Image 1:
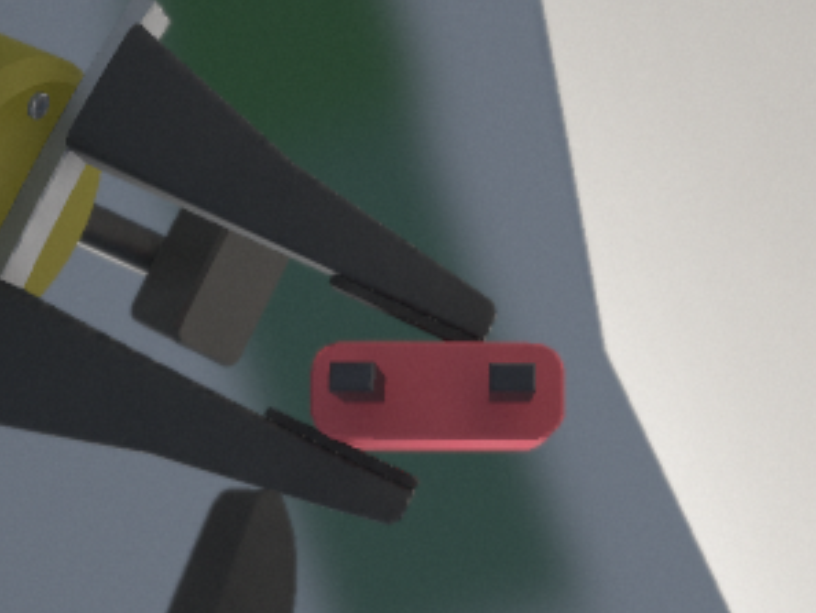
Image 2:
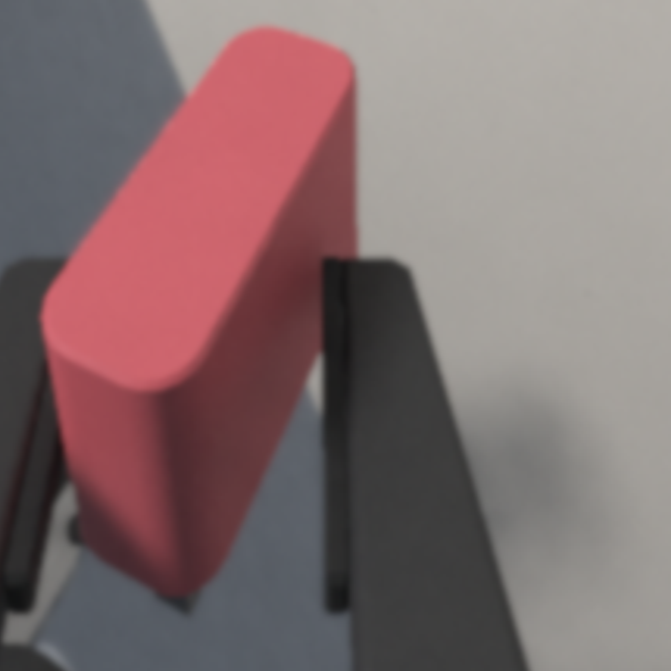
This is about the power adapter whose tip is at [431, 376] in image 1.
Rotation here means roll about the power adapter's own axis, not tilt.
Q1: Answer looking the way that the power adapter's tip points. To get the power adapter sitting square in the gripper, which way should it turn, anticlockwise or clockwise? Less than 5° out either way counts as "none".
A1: anticlockwise
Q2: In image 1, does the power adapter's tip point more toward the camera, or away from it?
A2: toward
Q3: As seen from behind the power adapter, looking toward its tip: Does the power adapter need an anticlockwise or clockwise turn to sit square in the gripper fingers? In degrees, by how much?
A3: 25° anticlockwise
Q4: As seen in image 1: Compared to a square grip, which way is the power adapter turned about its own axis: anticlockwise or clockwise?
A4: anticlockwise
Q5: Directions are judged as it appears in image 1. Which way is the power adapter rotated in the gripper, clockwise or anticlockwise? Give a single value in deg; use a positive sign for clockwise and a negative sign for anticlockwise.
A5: -25
